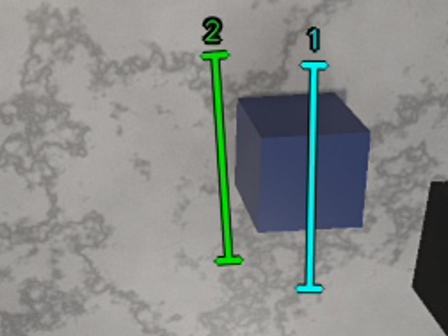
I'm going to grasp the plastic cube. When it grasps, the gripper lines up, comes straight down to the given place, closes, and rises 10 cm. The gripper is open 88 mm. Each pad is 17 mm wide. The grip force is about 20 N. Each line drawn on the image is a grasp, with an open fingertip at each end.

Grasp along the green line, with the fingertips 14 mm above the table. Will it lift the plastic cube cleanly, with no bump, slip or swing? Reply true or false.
false
